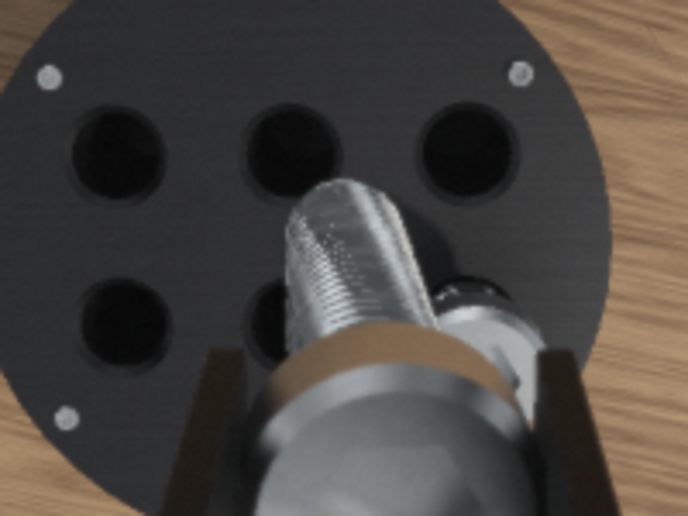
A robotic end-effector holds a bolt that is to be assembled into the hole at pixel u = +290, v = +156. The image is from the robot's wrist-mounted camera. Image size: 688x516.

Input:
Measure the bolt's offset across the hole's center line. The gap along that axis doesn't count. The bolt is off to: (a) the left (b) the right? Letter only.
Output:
b

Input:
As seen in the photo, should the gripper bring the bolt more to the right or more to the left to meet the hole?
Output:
It should bring it more to the left.

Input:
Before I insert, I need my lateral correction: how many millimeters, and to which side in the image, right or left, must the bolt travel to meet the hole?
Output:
15.3 mm, left

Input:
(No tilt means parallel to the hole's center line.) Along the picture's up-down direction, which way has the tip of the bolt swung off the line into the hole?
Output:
Upward

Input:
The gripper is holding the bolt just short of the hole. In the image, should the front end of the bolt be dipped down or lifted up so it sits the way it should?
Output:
down

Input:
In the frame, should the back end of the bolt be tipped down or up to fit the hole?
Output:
up

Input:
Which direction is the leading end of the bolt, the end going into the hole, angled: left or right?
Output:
left

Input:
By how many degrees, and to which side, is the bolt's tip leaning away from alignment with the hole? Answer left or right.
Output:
5 degrees, left
